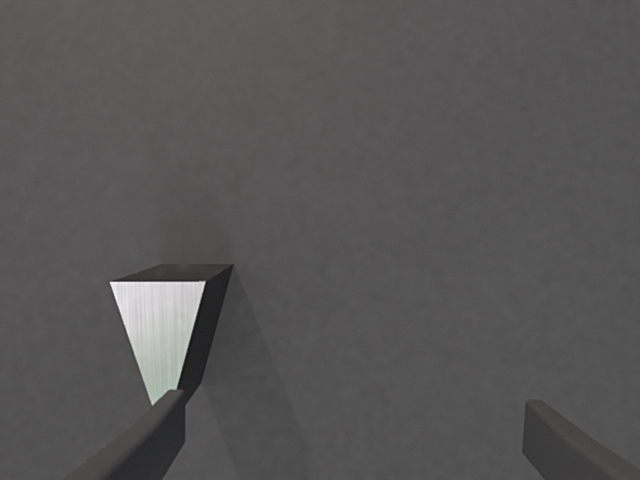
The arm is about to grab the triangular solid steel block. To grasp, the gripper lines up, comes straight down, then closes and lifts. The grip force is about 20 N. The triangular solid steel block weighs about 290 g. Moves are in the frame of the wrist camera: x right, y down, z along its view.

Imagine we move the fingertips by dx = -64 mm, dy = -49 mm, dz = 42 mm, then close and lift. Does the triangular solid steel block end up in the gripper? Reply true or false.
false

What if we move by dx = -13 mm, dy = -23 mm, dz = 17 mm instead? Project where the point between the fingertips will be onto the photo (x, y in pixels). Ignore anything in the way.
(307, 327)

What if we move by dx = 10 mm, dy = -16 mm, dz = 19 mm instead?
(380, 345)

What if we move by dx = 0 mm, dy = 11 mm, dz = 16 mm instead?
(349, 434)

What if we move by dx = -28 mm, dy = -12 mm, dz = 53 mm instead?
(274, 333)

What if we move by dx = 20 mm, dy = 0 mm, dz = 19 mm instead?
(410, 395)
